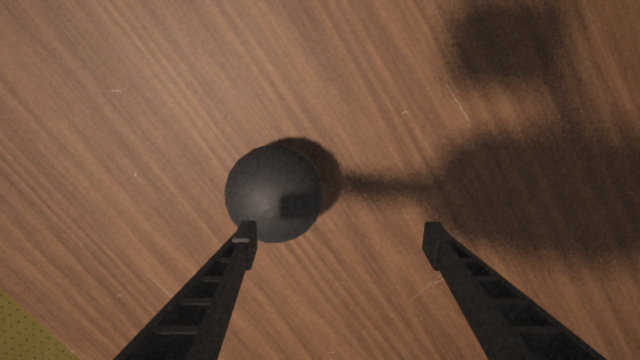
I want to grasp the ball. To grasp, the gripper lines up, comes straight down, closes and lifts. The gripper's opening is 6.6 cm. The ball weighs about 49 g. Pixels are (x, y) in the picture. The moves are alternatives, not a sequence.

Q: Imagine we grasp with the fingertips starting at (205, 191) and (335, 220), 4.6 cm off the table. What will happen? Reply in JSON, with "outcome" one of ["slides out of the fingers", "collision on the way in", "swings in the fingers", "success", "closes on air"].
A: {"outcome": "slides out of the fingers"}

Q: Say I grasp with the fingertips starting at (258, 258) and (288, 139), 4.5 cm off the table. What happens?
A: It slips out of the fingers as they lift.

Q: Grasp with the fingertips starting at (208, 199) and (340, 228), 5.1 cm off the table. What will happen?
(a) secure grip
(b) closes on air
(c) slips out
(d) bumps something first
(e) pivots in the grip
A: c

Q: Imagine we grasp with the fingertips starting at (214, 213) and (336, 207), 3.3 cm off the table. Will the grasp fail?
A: No.

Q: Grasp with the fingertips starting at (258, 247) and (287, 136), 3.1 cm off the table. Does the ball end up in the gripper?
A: Yes

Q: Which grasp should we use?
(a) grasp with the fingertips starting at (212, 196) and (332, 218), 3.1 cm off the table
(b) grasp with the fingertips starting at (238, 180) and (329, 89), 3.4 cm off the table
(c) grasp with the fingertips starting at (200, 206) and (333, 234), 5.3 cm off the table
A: (a)

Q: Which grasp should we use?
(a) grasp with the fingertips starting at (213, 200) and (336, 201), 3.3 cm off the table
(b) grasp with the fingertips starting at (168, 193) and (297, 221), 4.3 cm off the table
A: (a)
